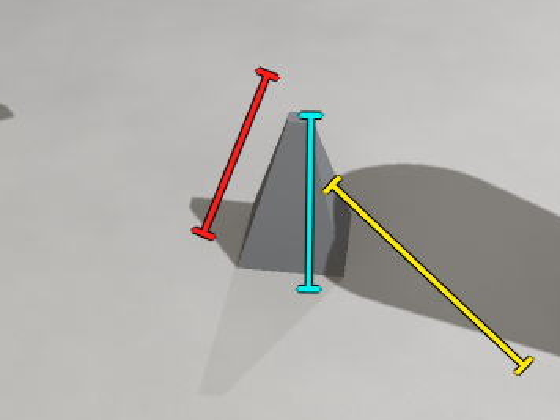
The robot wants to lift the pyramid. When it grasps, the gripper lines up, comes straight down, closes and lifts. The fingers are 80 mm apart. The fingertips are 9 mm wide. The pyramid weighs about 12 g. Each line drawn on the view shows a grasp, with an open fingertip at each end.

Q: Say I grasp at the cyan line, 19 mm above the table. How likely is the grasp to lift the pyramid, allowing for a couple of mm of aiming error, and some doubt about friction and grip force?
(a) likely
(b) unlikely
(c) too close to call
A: a
